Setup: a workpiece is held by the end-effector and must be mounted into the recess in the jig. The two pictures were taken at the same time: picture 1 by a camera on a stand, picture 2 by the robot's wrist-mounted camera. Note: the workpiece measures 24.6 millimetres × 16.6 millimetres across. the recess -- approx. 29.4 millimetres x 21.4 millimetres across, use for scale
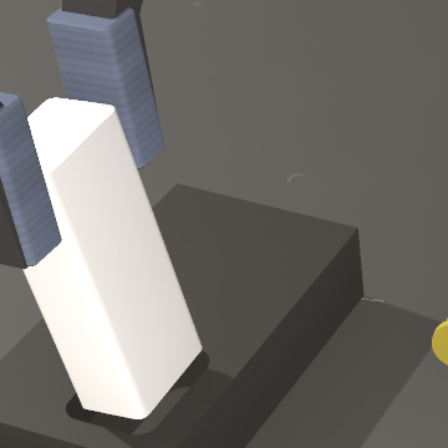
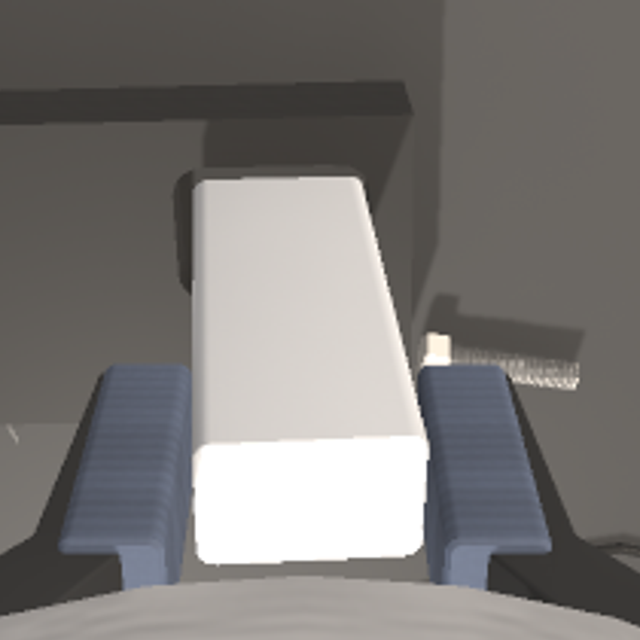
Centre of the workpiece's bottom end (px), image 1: [143, 376]
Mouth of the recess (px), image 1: [139, 383]
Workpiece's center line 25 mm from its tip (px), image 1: [107, 285]
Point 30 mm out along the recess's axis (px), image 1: [117, 273]
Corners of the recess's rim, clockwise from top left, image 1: [132, 331], [217, 354], [145, 439], [57, 414]
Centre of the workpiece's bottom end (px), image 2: [278, 228]
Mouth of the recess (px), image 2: [272, 234]
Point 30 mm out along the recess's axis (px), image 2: [267, 316]
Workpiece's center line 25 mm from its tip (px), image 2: [289, 317]
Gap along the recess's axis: 3.7 mm
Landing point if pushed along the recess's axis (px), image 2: [279, 219]
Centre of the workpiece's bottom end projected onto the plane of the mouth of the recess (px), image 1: [145, 389]
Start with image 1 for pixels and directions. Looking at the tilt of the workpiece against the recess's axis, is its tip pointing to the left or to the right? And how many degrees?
8 degrees right
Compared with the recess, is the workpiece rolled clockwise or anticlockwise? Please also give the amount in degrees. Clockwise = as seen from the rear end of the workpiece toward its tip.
1 degree clockwise
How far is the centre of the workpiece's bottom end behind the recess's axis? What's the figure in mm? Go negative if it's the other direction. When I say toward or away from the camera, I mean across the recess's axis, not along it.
-2.2
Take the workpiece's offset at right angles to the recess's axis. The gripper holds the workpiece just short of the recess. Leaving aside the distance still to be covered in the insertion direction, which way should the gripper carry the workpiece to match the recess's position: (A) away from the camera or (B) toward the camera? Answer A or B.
A
